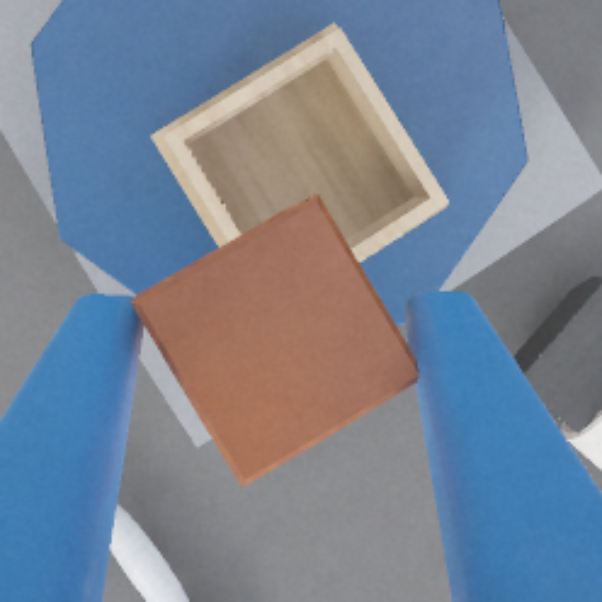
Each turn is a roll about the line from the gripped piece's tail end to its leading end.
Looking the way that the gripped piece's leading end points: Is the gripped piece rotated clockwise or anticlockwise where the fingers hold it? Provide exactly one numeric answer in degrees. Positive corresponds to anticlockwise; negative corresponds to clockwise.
30

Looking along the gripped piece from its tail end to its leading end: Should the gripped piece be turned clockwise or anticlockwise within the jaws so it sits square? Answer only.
clockwise

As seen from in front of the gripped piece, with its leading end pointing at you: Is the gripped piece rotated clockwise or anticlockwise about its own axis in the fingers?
clockwise

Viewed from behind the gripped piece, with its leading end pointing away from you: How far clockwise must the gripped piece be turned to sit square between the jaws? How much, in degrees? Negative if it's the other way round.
30
